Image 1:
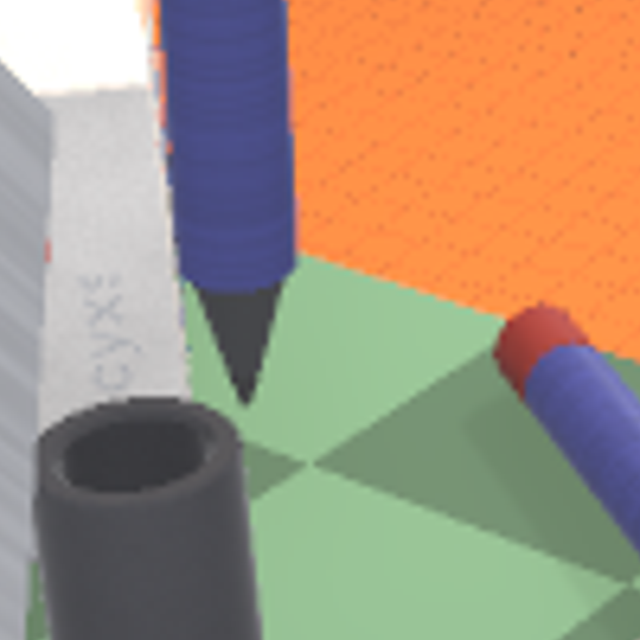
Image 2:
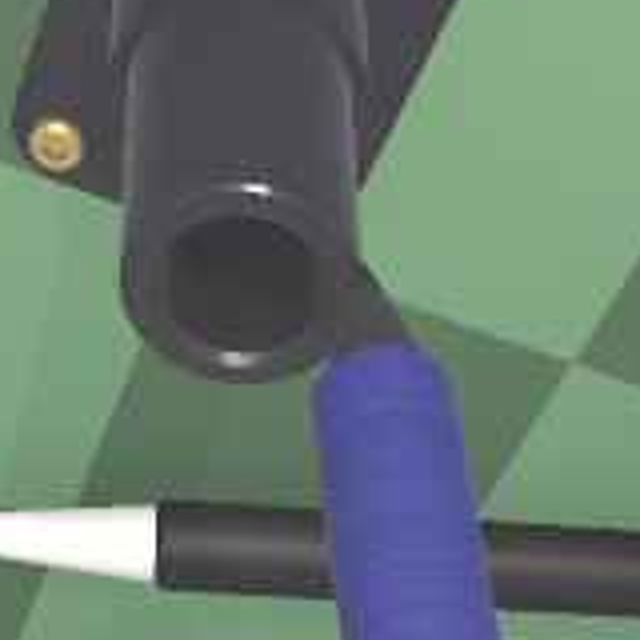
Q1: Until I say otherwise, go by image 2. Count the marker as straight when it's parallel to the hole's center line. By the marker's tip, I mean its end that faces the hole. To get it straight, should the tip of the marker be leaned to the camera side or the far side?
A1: Lean it 3.1° to the far side.
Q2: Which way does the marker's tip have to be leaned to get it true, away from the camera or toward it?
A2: Away
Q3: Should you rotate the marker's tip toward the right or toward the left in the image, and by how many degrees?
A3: Toward the right, 3.9°
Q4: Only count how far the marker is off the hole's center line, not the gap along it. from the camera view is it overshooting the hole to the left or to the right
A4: to the right
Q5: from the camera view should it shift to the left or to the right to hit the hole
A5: to the left
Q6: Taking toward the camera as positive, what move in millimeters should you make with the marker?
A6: -5.4 mm
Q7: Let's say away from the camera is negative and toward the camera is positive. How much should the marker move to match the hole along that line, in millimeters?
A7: -5.4 mm
